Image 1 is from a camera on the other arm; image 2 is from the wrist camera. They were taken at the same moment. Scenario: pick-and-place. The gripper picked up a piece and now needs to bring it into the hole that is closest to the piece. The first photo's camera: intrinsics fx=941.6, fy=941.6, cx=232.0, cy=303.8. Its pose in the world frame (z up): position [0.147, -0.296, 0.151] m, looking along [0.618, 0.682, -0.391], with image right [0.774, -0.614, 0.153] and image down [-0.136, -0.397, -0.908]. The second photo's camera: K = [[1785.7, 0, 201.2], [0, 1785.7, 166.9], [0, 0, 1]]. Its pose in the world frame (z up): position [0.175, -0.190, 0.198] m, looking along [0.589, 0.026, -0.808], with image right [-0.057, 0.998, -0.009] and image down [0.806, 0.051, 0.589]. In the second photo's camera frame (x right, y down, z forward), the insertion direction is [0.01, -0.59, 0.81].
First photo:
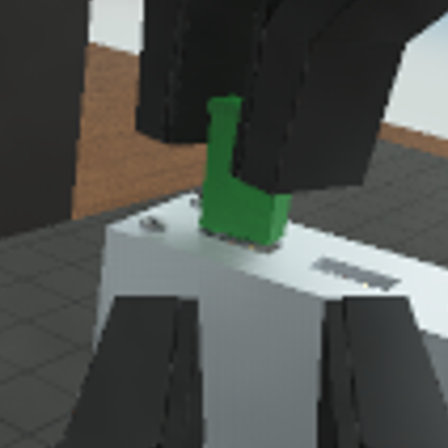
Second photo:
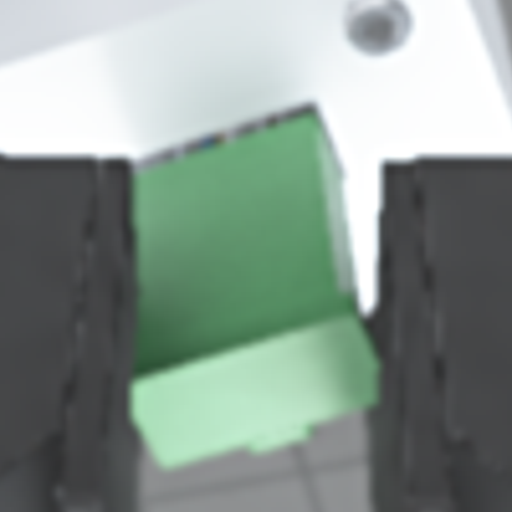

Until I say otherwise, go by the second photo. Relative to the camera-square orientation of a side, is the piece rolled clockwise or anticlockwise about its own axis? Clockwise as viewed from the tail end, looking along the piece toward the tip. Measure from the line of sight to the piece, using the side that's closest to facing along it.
anticlockwise
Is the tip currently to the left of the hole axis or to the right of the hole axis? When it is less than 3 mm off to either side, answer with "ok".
ok
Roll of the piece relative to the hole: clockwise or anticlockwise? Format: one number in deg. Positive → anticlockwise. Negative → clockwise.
0
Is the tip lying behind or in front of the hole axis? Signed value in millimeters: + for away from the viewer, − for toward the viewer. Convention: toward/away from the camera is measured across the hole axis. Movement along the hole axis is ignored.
-0.1
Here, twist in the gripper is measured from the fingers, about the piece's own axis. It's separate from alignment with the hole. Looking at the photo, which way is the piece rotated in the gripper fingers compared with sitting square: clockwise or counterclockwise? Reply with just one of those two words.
counterclockwise
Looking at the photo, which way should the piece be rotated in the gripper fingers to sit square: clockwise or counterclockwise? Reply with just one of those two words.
clockwise
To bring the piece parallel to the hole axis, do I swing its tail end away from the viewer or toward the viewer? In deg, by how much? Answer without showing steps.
1° away
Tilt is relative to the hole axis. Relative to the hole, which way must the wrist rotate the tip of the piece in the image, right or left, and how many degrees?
Right, 2 degrees
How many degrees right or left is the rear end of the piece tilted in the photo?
2° right.
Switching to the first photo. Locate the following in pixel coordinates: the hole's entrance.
[240, 238]
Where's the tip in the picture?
[241, 232]
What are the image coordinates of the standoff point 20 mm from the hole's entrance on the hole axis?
[260, 121]
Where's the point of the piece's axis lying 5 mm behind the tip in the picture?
[245, 204]
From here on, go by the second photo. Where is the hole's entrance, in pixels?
[240, 169]
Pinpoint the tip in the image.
[240, 177]
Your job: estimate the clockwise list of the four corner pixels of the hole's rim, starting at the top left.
[128, 160], [316, 99], [352, 179], [169, 236]
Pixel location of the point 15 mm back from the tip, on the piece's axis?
[251, 321]
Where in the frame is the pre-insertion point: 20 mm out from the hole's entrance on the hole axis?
[243, 368]
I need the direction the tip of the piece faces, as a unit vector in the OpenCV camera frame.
[-0.03, -0.58, 0.81]
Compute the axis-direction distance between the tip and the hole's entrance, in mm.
1.0
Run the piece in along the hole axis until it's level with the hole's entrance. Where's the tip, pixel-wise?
[240, 168]
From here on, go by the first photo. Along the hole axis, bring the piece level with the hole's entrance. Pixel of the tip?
[240, 238]
